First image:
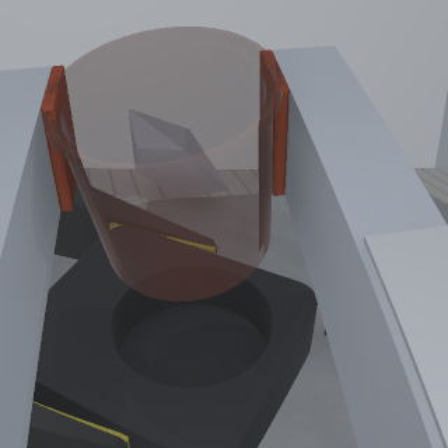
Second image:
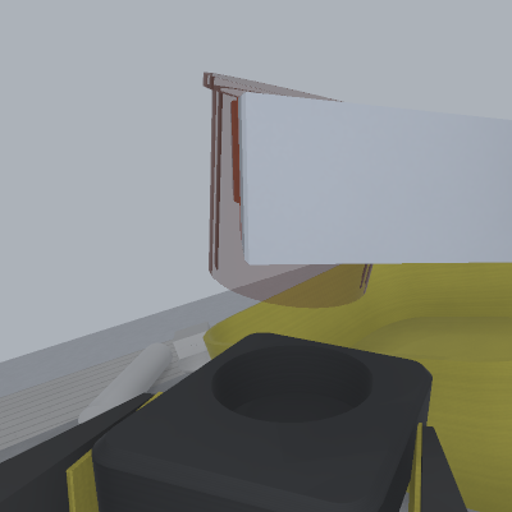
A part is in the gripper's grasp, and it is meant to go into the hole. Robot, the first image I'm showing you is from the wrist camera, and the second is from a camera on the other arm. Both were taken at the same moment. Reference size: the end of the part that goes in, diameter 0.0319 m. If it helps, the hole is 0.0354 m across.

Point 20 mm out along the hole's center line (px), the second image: [297, 294]
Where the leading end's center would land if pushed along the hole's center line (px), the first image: [192, 316]
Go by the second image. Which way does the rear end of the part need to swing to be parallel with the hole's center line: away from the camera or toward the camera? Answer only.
Away
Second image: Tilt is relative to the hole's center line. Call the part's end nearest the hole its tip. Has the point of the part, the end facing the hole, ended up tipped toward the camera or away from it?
Away from it
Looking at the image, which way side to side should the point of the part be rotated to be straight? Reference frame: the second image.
Right
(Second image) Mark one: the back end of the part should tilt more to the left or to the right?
left
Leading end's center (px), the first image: [188, 234]
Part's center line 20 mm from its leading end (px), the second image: [304, 179]
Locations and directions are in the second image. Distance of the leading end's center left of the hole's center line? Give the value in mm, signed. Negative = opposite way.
1.5
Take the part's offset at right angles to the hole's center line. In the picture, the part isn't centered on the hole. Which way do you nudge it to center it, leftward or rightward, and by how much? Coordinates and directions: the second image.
Rightward, 1.5 mm
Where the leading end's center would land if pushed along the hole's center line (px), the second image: [288, 378]
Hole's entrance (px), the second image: [295, 378]
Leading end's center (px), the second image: [290, 274]
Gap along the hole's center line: 24.3 mm
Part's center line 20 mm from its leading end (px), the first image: [173, 157]
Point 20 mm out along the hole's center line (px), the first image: [187, 256]
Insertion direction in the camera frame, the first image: [0.07, 0.86, 0.50]
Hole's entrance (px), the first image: [191, 321]
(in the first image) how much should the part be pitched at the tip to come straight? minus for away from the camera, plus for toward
+6°
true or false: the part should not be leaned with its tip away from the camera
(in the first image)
true
